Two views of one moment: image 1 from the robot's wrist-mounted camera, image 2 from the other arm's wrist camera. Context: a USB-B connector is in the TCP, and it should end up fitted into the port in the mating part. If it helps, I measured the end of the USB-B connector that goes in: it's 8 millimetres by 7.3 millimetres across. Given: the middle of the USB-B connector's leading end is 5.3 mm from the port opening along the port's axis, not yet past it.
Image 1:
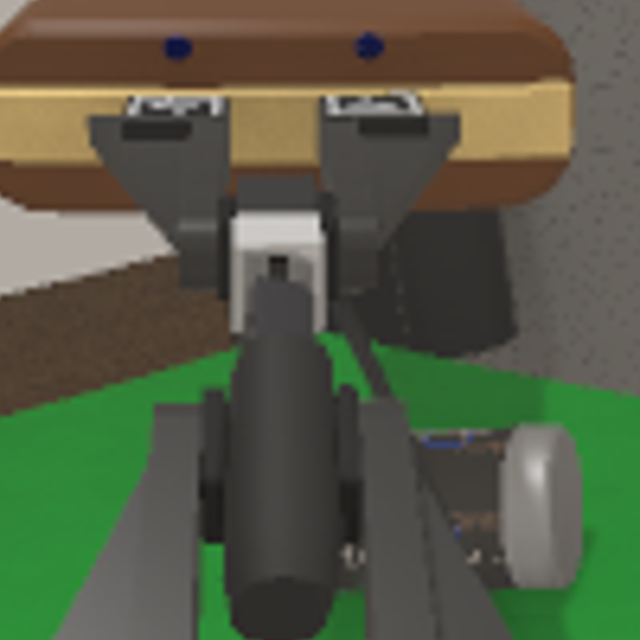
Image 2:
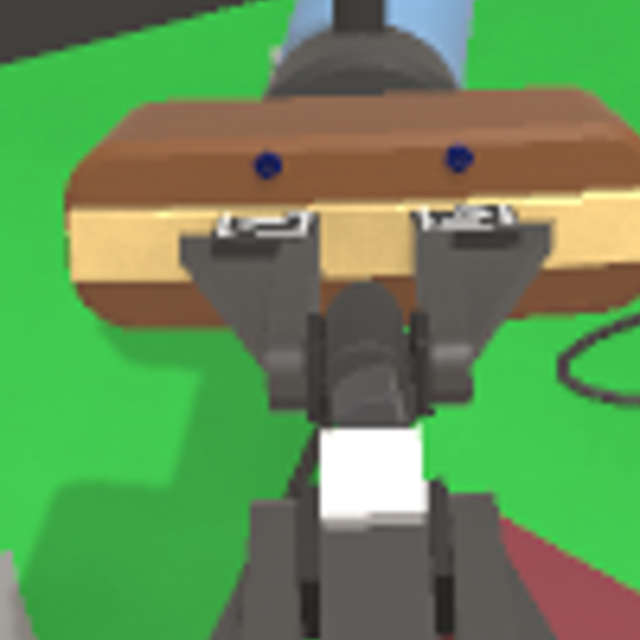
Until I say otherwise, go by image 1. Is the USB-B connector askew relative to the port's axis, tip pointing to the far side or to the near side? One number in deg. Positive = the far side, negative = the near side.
-21
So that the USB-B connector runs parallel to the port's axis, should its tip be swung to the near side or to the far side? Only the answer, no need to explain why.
Far side
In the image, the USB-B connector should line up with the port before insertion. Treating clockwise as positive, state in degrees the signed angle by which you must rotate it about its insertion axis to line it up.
-13°
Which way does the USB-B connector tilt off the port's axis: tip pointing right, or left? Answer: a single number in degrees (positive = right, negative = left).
1
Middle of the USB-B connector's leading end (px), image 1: [279, 303]
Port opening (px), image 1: [278, 288]
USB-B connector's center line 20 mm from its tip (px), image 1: [280, 425]
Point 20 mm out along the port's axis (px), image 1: [280, 350]
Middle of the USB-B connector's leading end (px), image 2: [370, 433]
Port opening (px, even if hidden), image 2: [371, 465]
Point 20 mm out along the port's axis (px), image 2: [367, 353]
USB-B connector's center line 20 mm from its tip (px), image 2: [369, 375]
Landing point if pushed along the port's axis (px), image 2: [371, 465]
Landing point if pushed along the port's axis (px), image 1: [278, 288]
